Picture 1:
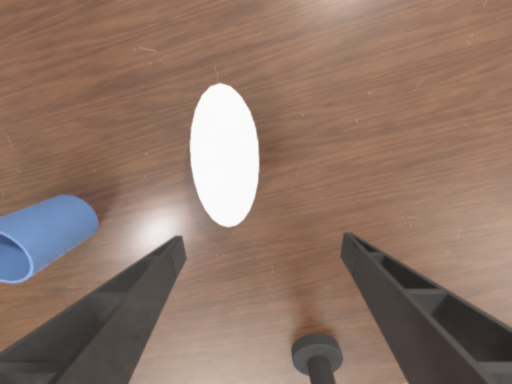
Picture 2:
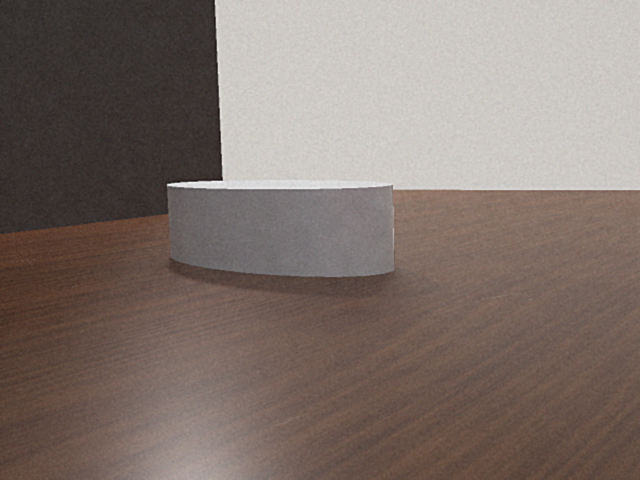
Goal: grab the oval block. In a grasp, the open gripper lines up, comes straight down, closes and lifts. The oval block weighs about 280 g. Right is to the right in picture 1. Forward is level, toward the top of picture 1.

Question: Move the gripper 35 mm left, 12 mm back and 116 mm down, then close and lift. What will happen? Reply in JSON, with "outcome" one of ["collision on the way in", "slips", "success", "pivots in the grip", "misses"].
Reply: {"outcome": "success"}

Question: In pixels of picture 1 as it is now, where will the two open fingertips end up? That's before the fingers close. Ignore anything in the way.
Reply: (192, 194) and (268, 192)
